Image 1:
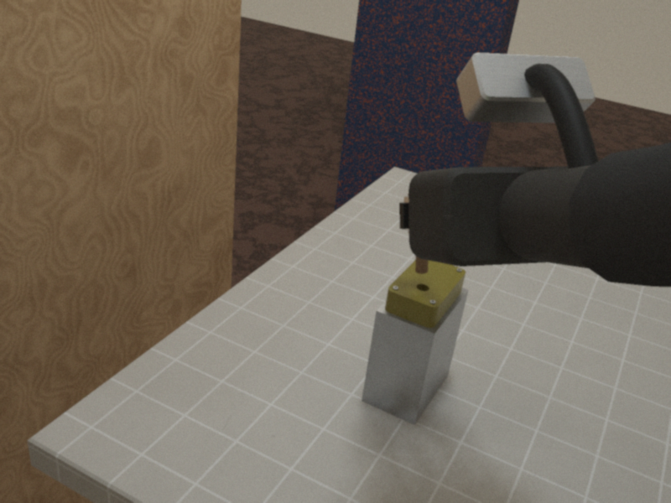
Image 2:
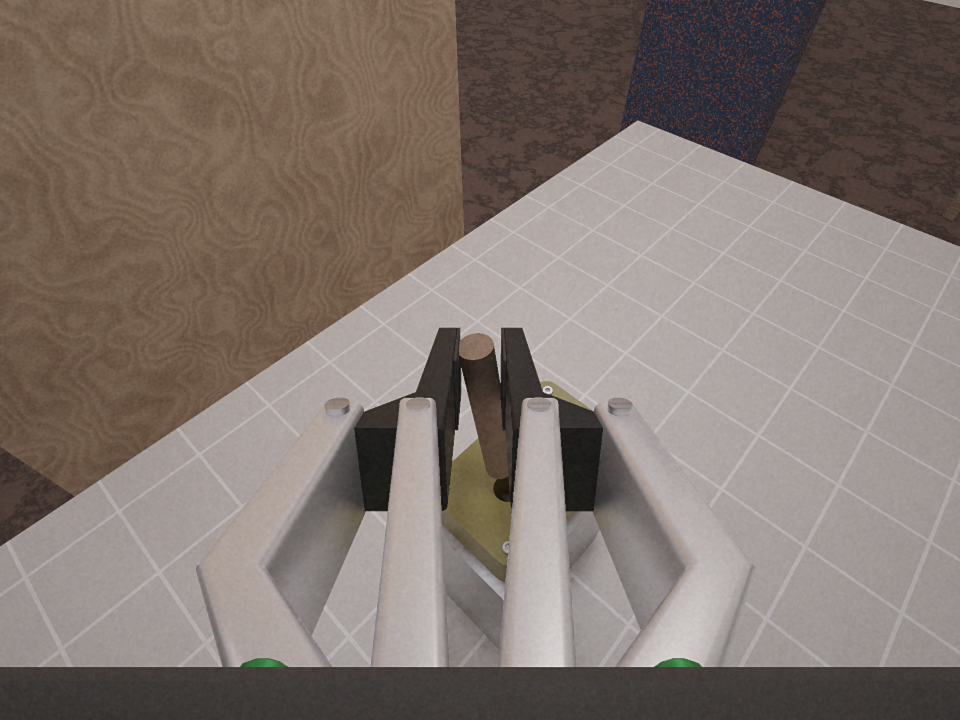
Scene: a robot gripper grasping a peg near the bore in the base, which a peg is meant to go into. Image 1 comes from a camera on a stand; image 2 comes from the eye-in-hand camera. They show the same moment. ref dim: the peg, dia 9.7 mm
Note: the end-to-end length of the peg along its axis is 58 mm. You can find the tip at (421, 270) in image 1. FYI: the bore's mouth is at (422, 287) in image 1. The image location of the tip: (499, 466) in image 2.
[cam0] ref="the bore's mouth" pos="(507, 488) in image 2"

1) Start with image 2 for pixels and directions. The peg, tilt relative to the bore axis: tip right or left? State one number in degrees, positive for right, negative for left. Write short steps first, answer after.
Tip at (499, 466)
50 mm back along its center line: (479, 367)
If it were straight, that would be at (503, 378)
The difference has a component of 25.4 px left
At about 3.75 px/mm, that's 25.4 / 3.75 = 6.8 mm
Its top leans asin(6.8 / 50) = 8° that way, so its tip points right
Answer: 8
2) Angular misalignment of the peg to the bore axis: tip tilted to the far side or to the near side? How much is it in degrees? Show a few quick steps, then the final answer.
If it were straight, the peg would be seen about 27° from end-on
It's seen about 32° from end-on
Its top leans 32 - 27 = 5° to the far side, so its tip points to the near side
Answer: Near side, 5°
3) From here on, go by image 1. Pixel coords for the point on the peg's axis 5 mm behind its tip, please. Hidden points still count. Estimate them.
(421, 265)
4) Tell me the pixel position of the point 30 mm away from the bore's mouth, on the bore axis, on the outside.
(429, 254)
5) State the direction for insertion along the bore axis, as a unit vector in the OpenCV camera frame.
[-0.10, 0.86, 0.49]
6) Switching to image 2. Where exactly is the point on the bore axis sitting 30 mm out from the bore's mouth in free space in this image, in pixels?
(510, 447)
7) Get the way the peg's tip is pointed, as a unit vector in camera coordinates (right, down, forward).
[0.13, 0.68, 0.72]
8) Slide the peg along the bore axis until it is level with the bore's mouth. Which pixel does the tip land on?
(498, 484)
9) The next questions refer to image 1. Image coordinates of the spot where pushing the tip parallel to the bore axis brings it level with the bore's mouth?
(418, 286)
